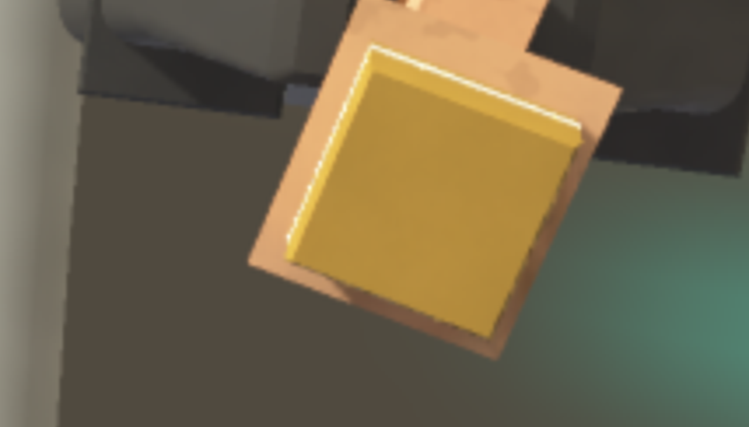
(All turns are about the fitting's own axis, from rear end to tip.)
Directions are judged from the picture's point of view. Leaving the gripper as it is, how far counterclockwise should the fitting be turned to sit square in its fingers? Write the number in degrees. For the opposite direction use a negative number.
14
